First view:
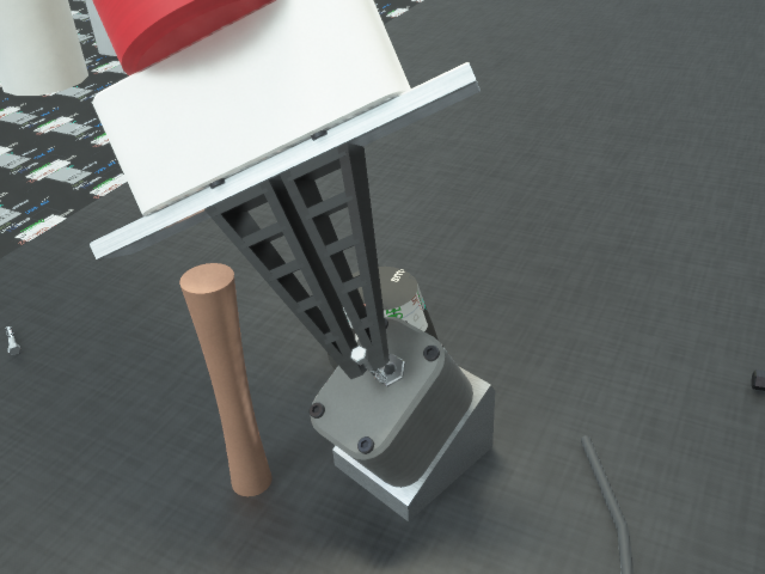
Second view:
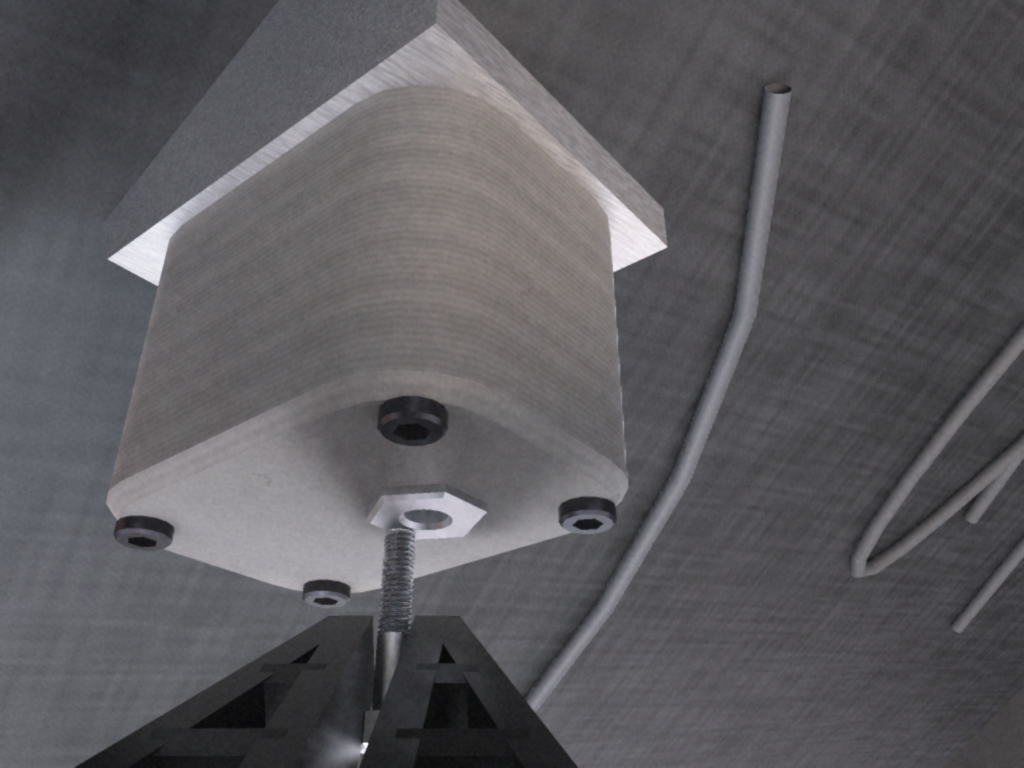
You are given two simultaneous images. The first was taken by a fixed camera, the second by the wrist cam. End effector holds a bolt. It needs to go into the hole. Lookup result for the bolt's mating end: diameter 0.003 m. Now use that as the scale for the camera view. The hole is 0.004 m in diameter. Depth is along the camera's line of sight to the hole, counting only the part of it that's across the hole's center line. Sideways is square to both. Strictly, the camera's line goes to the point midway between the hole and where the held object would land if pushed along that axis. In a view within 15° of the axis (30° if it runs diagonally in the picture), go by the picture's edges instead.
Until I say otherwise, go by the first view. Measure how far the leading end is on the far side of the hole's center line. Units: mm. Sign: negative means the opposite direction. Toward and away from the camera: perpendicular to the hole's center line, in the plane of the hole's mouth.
-1
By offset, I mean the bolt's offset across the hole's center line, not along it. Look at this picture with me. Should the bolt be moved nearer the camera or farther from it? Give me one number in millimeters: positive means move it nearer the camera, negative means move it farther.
-1 mm
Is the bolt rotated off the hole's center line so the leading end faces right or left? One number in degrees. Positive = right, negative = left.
0
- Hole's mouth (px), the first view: (388, 368)
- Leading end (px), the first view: (383, 379)
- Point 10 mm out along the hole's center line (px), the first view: (376, 355)
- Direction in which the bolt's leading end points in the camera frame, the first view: [0.39, 0.50, 0.77]
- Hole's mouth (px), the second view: (425, 520)
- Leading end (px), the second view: (400, 533)
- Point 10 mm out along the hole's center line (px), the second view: (420, 628)
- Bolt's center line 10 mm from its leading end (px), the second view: (393, 640)
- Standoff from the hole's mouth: 0 mm
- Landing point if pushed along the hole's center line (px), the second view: (400, 532)
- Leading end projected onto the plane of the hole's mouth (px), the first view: (383, 379)
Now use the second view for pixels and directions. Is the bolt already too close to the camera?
No
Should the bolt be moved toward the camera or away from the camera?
toward the camera
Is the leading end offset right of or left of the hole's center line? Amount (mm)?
Left, 2 mm
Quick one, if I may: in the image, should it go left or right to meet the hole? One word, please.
right
